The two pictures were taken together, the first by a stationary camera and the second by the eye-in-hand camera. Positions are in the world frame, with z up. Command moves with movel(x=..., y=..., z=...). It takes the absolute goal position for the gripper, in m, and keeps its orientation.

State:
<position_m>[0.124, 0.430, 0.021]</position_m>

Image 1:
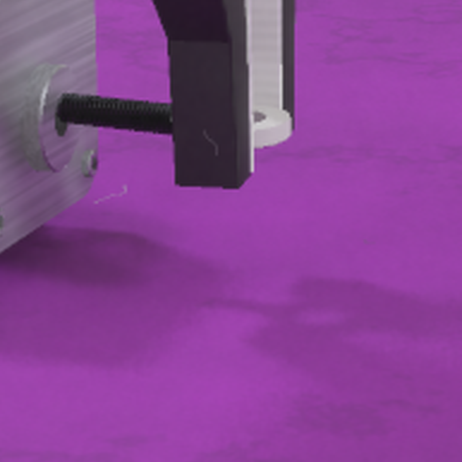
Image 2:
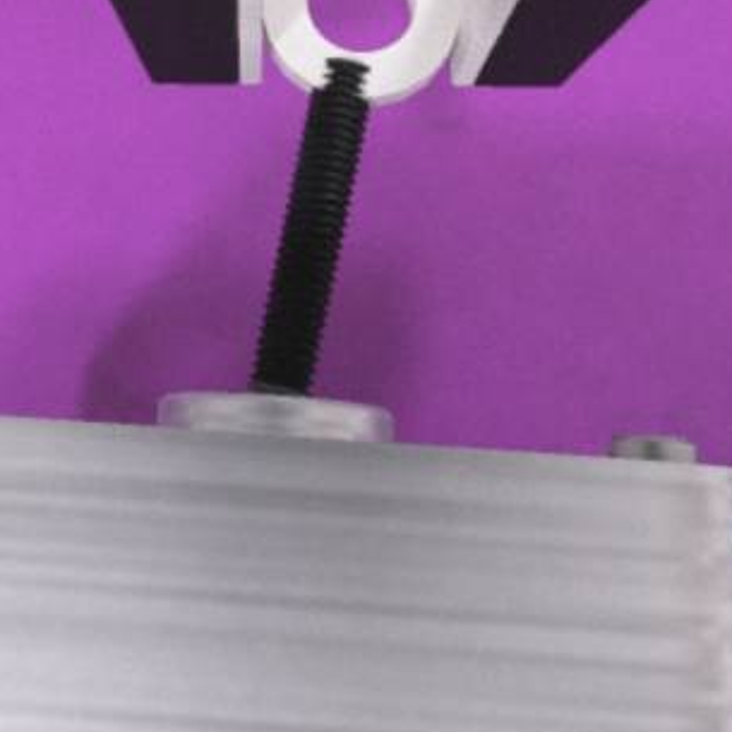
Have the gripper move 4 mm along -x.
movel(x=0.120, y=0.430, z=0.021)
